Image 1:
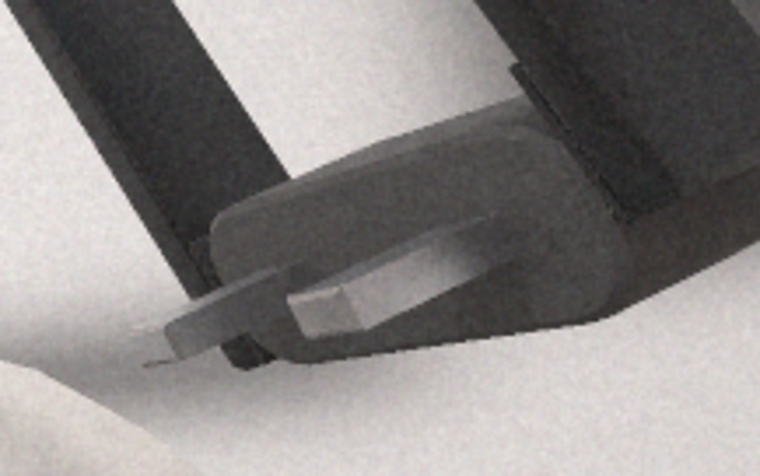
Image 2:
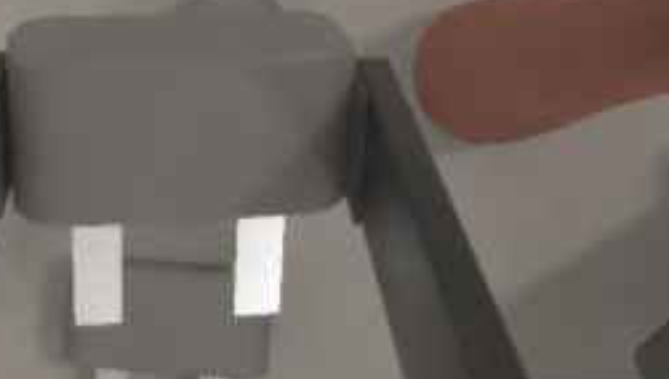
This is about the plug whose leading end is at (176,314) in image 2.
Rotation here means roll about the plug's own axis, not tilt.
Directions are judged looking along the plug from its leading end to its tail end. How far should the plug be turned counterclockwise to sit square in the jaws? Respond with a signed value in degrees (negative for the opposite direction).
9
